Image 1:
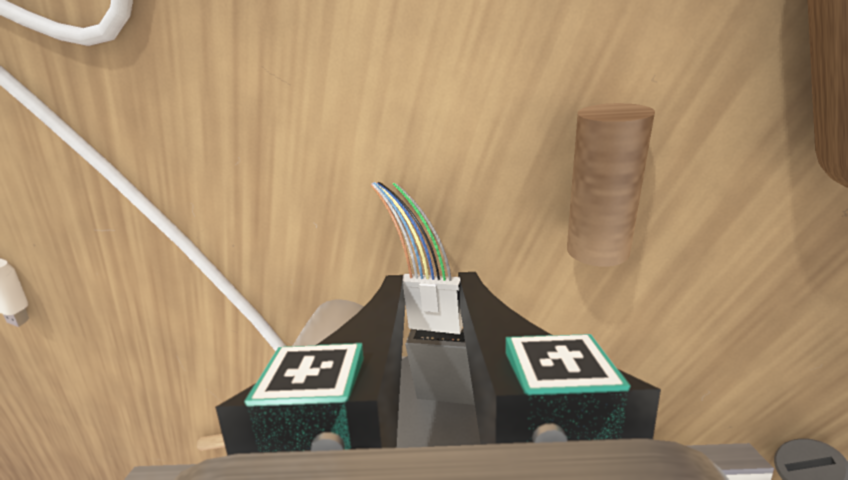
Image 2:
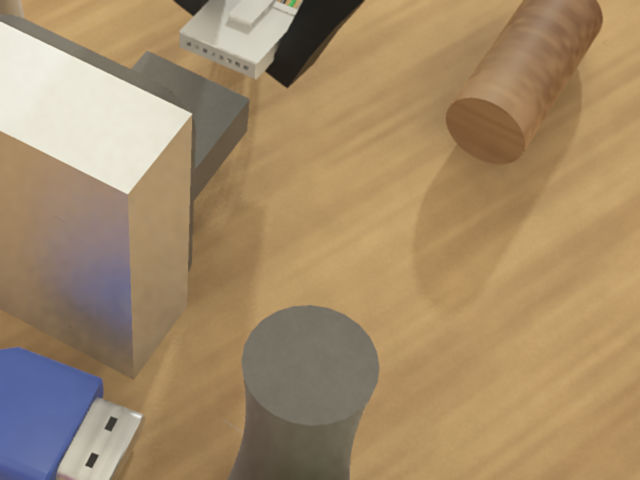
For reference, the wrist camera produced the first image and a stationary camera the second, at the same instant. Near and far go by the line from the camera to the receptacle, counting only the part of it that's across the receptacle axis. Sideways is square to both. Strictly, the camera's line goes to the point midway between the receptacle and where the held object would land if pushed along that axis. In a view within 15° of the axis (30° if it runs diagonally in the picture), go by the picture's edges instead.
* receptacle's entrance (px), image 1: [439, 335]
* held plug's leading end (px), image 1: [435, 327]
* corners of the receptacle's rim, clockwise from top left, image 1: [416, 329], [466, 332], [464, 342], [413, 339]
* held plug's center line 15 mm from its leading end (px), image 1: [431, 292]
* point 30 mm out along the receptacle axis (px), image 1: [429, 271]
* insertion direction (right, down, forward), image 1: [0.13, 0.86, 0.50]
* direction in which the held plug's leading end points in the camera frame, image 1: [0.10, 0.91, 0.41]
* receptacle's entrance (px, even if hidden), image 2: [198, 89]
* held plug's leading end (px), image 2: [217, 55]
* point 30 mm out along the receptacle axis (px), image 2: [268, 3]
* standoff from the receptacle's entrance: 7.5 mm
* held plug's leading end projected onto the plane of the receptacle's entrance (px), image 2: [198, 78]
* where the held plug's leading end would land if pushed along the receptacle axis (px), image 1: [438, 342]

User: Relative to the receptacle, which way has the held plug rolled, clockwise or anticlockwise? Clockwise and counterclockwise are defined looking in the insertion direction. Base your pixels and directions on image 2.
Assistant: clockwise

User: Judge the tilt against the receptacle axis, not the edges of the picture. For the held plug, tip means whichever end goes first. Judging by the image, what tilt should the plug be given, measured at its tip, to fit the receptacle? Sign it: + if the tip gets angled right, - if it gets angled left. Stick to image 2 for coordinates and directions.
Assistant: 3°

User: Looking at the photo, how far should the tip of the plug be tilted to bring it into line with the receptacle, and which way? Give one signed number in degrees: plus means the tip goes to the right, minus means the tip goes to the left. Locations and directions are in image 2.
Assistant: 3°

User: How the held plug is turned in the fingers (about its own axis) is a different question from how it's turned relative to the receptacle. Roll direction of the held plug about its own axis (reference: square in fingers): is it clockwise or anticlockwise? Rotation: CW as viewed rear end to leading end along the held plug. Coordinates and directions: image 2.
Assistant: clockwise

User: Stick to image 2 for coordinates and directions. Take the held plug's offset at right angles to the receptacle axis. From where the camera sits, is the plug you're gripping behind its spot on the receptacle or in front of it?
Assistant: In front

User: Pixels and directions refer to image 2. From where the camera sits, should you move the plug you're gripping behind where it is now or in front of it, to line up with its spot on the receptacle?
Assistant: Behind

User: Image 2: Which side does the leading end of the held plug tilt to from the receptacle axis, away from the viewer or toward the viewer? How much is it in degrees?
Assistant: 6° toward

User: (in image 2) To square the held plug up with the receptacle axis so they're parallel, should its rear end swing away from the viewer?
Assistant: no
